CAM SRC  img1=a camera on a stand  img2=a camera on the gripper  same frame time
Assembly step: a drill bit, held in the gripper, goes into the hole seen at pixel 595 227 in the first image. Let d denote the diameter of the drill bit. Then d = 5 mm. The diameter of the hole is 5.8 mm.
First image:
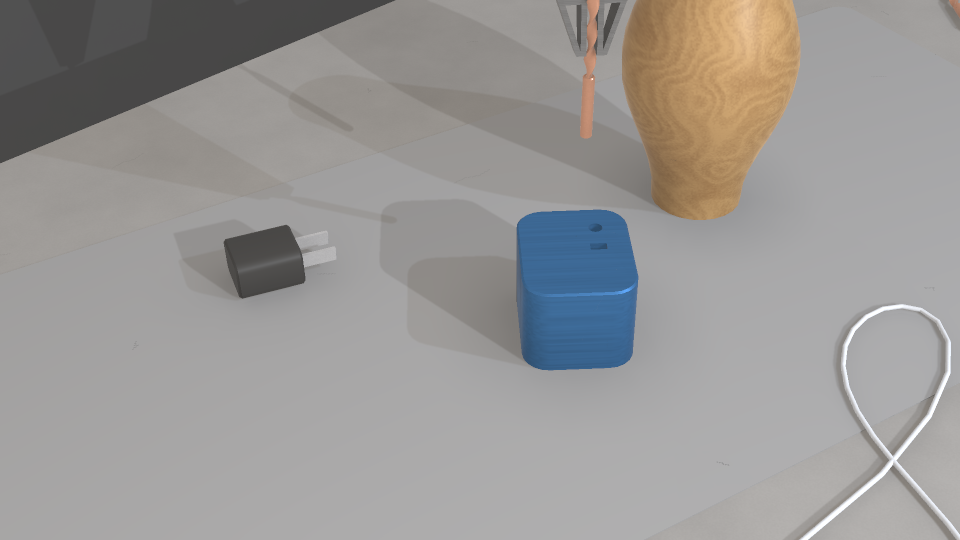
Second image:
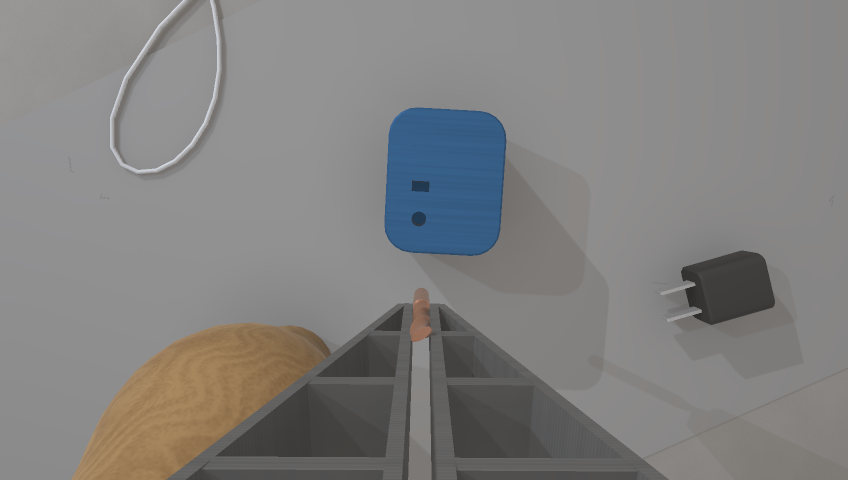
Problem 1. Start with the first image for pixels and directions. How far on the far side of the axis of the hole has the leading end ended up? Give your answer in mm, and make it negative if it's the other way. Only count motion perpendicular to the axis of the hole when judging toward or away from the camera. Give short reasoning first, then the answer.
Leading end at [585, 135], hole at [595, 227]
Gap along the axis ≈ 29.2 mm
Pushed straight in, it lands at [583, 194]
Its miss has a component of 32.9 px farther from the camera
Scale that way ≈ 1.39 px/mm
Offset = 32.9 / 1.39 = 23.7 mm
Final answer: 23.7
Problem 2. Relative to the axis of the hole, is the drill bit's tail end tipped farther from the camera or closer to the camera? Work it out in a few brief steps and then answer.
If it were straight, the drill bit would be seen about 58° from end-on
It's seen about 54° from end-on
Its tail end leans 58 - 54 = 4° closer to the camera, so its leading end points farther from the camera
Final answer: Closer
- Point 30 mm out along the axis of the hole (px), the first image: [598, 166]
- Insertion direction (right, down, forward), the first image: [0.02, 0.79, 0.62]
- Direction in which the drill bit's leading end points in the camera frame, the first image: [0.01, 0.74, 0.67]
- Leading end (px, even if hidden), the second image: [421, 294]
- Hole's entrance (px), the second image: [418, 219]
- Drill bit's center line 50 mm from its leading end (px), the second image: [421, 321]
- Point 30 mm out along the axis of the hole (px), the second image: [418, 223]
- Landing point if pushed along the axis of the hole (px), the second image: [421, 280]
